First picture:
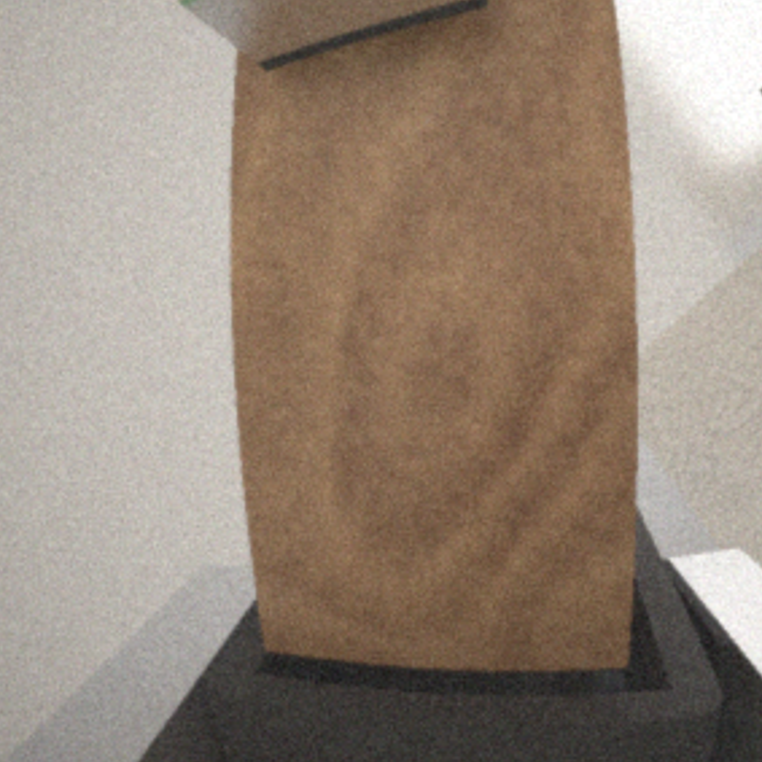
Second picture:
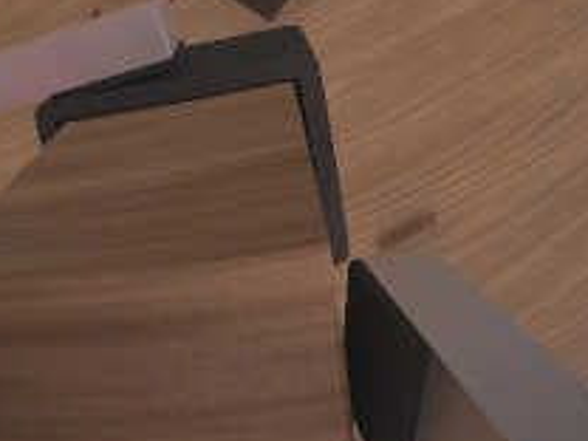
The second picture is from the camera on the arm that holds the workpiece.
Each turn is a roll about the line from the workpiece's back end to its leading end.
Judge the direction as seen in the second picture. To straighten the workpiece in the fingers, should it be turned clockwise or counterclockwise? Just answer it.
clockwise
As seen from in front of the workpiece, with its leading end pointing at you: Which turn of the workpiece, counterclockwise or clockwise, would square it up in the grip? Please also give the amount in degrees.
12 degrees counterclockwise
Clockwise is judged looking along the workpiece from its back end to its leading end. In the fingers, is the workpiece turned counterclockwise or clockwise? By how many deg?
12 degrees counterclockwise
